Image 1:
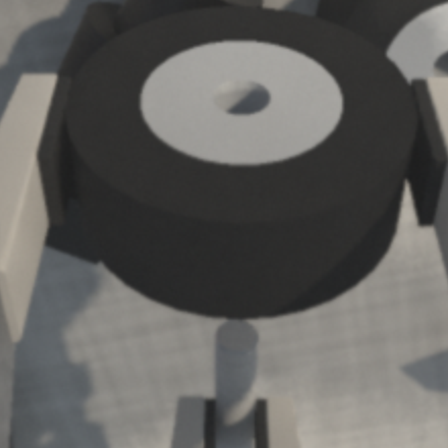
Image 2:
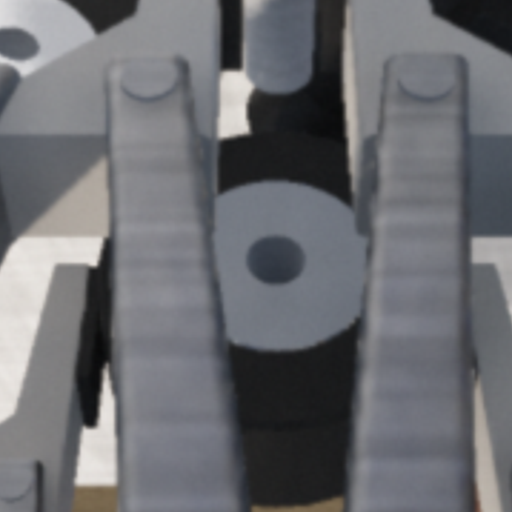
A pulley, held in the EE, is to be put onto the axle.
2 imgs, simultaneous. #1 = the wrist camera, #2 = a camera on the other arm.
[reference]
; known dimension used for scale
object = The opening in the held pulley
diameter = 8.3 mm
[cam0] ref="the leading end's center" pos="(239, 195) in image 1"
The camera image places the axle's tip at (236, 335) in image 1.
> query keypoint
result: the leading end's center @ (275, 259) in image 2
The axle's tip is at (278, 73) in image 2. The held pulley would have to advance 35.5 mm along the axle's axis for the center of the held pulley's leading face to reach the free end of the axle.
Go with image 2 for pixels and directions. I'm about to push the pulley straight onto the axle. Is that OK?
Yes. It's lined up and straight, so push it straight on.
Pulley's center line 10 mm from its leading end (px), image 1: (240, 146)
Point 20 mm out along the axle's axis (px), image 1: (238, 261)
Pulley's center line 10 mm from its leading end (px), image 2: (275, 303)
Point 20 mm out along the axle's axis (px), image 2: (276, 184)
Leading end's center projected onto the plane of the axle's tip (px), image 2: (278, 73)
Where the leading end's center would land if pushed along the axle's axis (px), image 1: (236, 335)
